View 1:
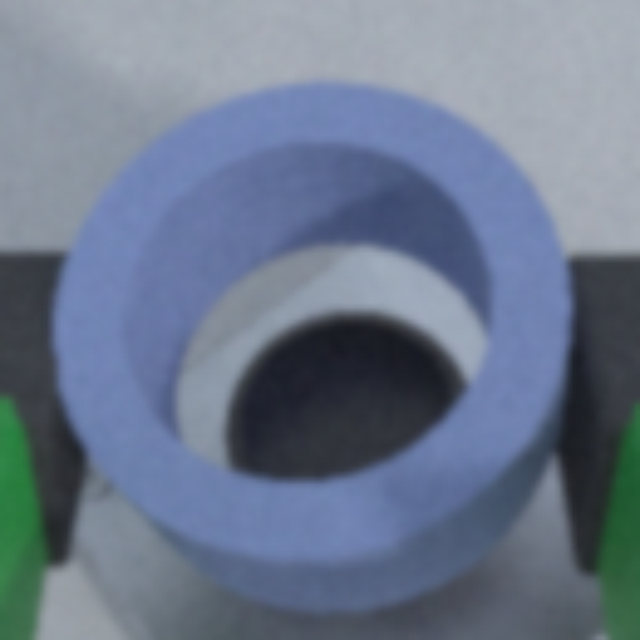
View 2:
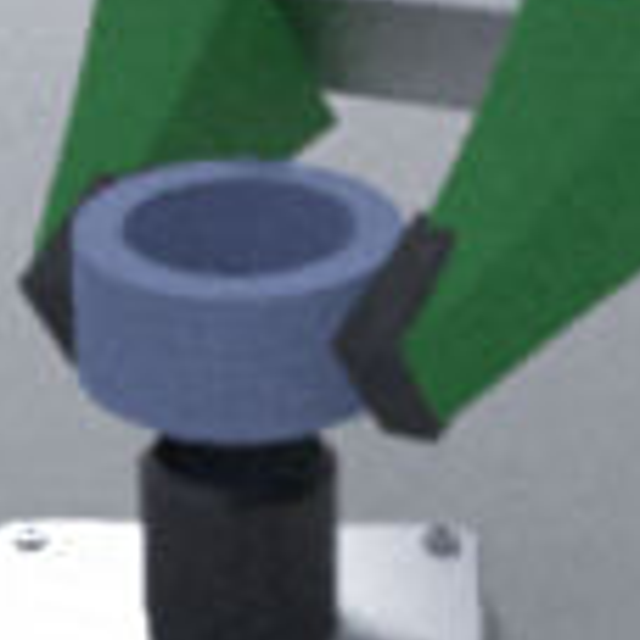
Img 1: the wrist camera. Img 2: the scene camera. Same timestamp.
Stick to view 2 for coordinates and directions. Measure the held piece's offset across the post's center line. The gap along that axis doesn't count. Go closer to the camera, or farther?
Closer.

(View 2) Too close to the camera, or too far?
Too far.

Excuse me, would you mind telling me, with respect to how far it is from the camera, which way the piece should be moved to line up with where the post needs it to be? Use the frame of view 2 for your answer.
Nearer the camera
